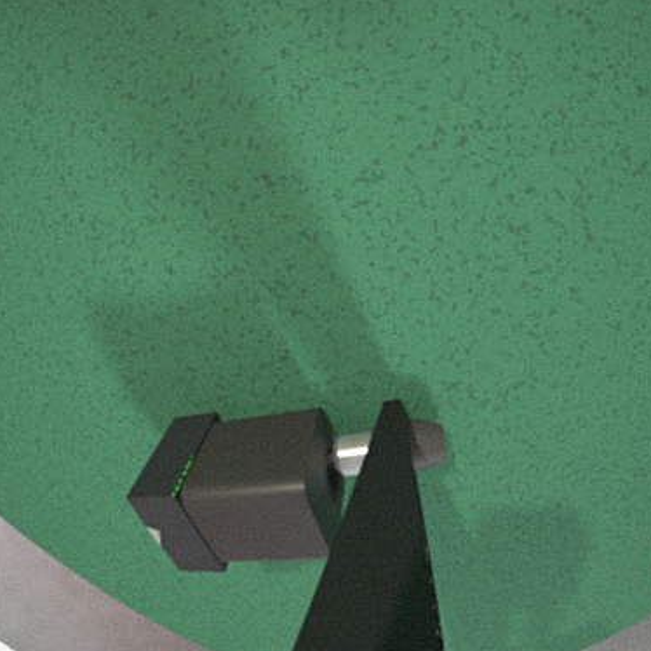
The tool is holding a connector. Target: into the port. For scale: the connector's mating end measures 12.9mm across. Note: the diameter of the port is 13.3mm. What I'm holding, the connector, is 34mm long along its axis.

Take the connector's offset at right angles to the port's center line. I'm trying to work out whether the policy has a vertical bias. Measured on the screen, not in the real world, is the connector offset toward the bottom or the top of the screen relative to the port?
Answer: Top
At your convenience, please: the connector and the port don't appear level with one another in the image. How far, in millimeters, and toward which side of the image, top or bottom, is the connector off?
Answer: Toward the top, 6 mm
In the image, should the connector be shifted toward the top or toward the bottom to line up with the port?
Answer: Toward the bottom
